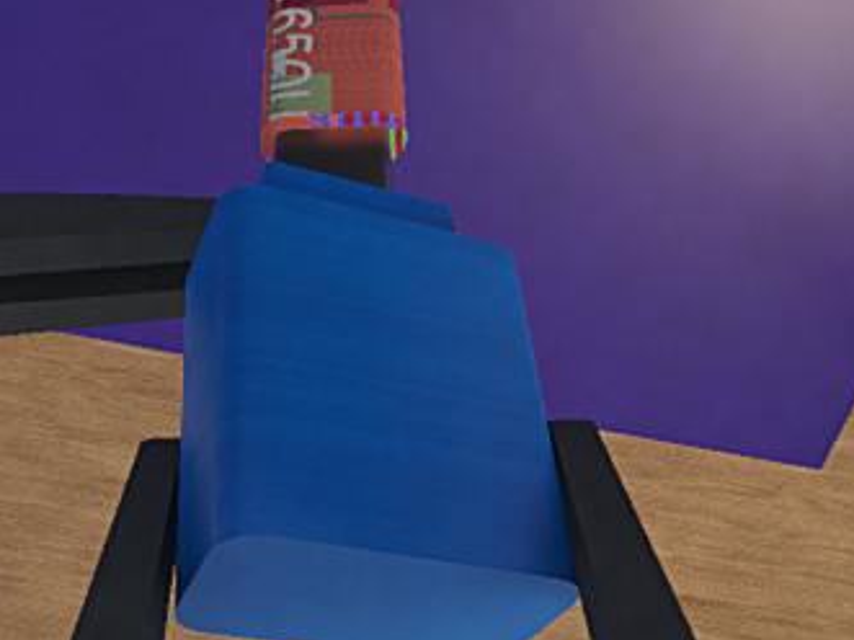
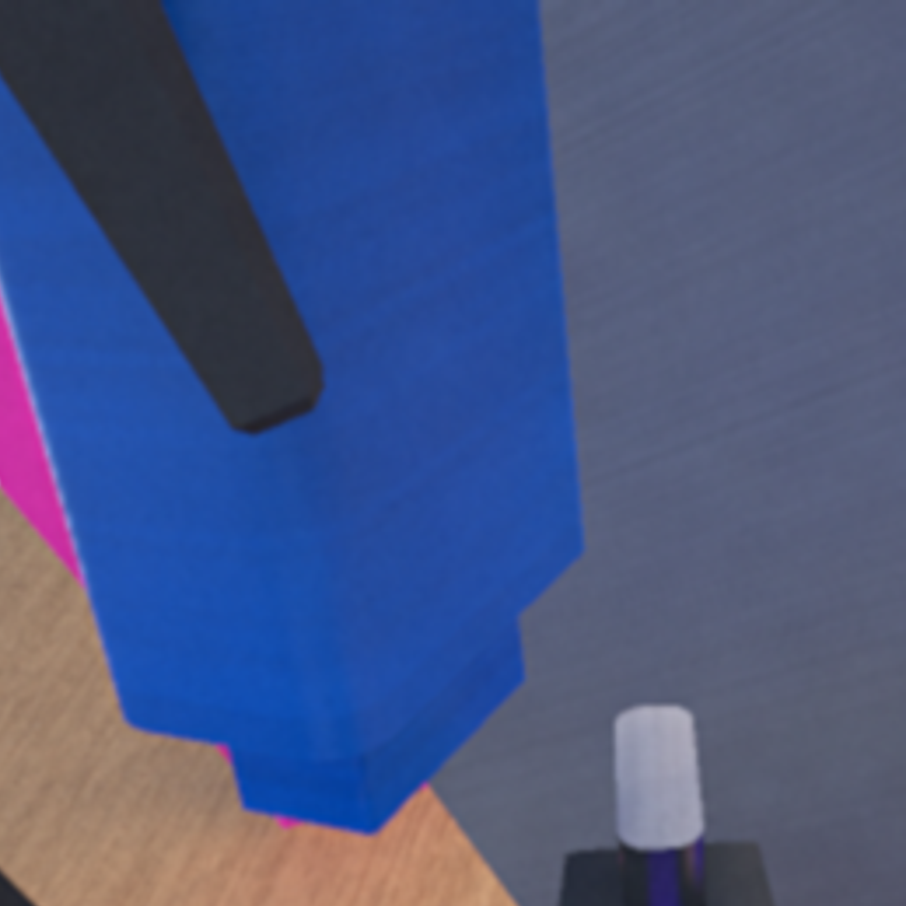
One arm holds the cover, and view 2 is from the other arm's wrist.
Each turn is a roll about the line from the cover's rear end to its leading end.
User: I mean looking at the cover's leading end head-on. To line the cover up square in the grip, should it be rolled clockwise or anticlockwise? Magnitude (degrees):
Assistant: clockwise, 24°

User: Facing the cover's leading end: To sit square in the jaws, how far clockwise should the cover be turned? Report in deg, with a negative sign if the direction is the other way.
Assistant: 24

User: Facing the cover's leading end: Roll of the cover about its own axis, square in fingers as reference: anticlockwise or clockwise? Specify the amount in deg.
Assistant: anticlockwise, 24°

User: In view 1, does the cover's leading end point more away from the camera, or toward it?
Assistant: away
